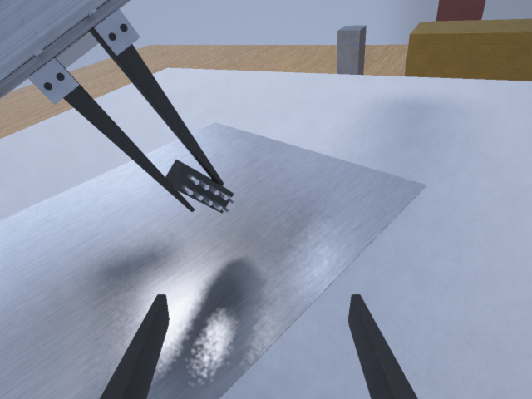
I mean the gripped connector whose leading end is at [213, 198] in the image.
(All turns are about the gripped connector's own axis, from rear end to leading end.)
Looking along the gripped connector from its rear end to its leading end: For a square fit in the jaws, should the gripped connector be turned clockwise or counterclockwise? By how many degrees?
19° counterclockwise
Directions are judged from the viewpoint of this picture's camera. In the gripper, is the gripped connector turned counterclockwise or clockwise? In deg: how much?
19° counterclockwise
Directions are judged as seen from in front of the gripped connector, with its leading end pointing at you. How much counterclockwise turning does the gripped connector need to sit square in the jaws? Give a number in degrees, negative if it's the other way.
-19
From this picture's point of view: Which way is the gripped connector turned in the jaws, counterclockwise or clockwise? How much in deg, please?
19° counterclockwise
